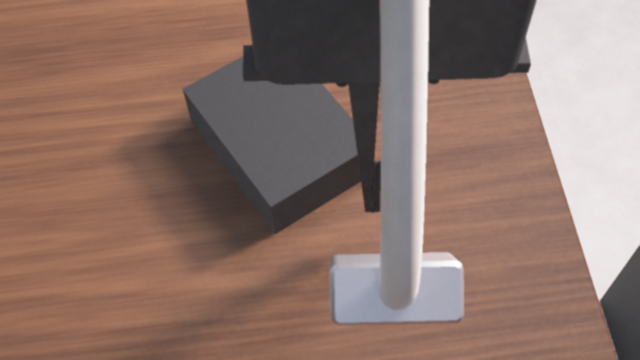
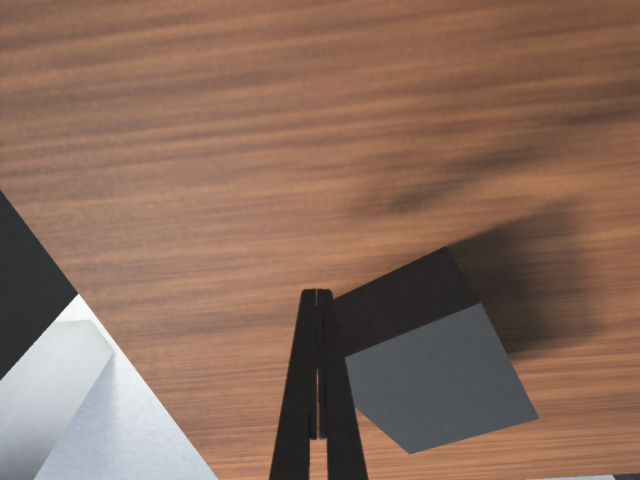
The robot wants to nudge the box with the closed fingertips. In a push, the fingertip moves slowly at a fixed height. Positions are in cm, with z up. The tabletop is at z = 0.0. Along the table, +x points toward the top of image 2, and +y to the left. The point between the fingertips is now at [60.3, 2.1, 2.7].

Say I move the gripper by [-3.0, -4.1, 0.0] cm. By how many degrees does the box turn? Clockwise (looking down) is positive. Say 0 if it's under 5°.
11

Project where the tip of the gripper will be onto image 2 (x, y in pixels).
[424, 348]
